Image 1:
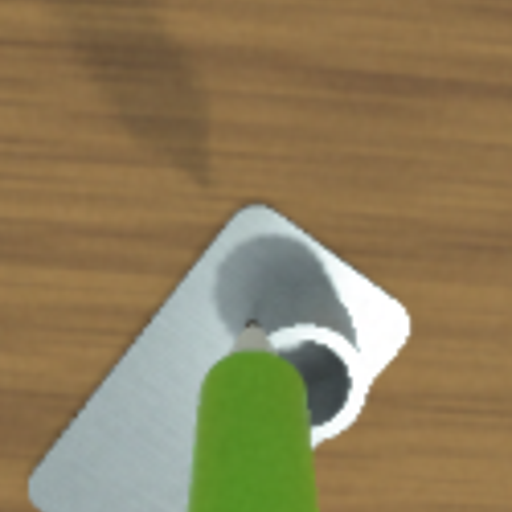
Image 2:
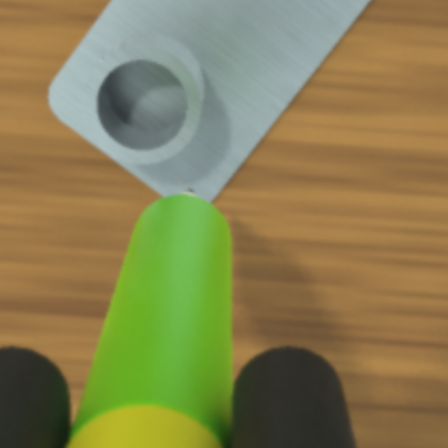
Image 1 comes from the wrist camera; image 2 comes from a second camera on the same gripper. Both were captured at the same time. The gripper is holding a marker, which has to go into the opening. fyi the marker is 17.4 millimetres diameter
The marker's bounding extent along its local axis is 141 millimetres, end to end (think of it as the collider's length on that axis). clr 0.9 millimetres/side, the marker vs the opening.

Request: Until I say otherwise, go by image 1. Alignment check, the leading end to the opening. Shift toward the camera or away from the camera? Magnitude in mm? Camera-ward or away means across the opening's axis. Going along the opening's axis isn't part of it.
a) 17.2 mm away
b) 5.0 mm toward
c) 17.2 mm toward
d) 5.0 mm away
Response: a
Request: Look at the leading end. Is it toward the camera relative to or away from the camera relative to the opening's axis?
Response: toward
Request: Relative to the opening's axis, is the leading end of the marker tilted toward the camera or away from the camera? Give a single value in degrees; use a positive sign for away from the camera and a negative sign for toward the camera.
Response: 0.0
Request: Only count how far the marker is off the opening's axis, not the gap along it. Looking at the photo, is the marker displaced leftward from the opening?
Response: Yes
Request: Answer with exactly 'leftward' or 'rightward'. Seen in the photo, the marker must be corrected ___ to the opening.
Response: rightward
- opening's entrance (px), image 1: (303, 385)
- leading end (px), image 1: (252, 322)
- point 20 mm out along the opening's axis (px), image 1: (308, 425)
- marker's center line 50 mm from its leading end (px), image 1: (252, 430)
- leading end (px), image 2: (189, 193)
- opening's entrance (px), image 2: (141, 105)
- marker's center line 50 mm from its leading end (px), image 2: (179, 261)
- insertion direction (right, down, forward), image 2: [0.00, -0.28, 0.96]
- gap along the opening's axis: 10.0 mm
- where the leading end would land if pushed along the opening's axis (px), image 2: (191, 182)
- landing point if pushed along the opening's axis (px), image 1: (252, 306)
